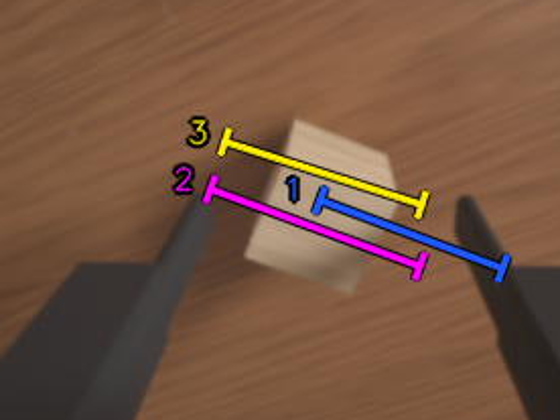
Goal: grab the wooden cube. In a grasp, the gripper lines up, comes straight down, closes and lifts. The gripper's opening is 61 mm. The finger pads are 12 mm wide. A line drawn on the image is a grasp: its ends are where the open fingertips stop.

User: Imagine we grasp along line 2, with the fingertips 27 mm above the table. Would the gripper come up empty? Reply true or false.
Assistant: false
